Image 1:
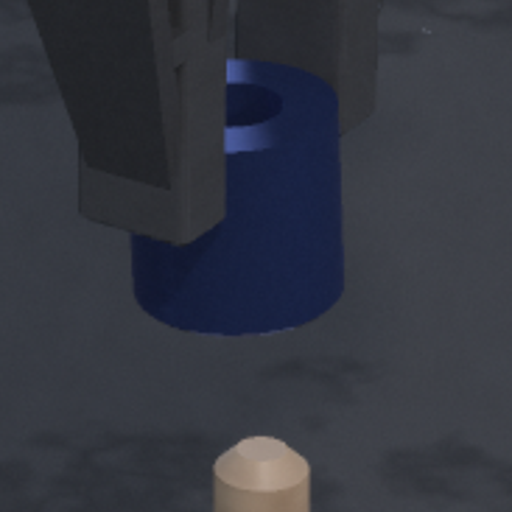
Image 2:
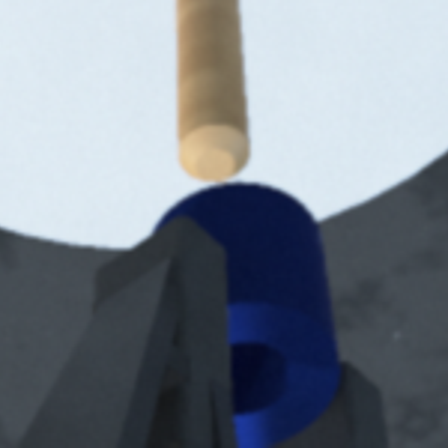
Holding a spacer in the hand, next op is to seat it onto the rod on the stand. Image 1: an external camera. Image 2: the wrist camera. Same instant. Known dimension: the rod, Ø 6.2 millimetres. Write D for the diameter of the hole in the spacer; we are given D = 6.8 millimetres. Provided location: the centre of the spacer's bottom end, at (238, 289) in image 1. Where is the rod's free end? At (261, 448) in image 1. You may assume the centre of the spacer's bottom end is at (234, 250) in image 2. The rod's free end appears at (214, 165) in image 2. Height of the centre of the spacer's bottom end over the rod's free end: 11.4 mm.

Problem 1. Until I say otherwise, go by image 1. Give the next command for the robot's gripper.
Swing the spacer's tail end 3 deg right, pivoting on its leading end. Move the spacer 1.6 mm right and 0.7 mm towards the camera. Then push it straight on.
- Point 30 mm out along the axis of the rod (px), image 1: (265, 35)
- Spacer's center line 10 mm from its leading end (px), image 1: (232, 152)
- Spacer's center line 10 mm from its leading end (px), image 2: (241, 343)
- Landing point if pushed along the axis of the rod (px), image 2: (229, 153)
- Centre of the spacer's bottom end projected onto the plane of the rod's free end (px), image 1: (237, 443)
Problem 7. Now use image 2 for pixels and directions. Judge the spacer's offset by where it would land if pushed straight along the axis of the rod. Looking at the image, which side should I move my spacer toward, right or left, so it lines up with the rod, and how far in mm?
Left, 1.3 mm
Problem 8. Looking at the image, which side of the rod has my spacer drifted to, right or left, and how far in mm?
Right, 1.3 mm
